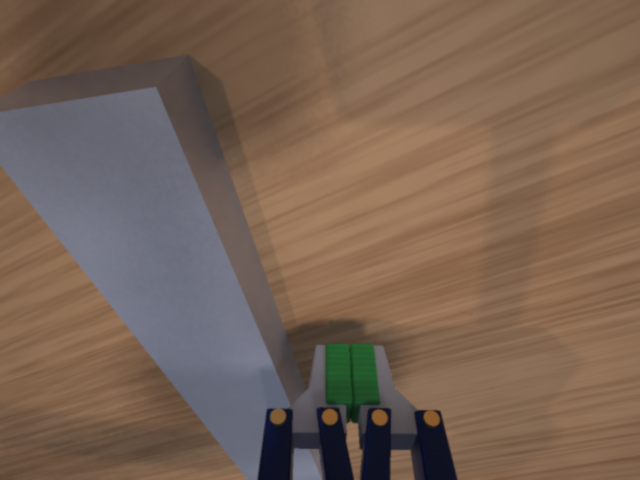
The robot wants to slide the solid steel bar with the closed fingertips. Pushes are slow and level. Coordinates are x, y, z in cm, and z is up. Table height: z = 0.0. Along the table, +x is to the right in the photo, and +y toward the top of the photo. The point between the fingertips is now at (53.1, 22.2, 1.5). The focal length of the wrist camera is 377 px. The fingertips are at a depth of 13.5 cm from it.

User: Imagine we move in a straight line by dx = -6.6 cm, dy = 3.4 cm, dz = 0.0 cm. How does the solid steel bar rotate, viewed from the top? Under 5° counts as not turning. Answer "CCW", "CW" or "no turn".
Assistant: CCW

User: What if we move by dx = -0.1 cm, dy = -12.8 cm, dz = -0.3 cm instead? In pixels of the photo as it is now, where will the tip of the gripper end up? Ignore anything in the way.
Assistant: (335, 473)
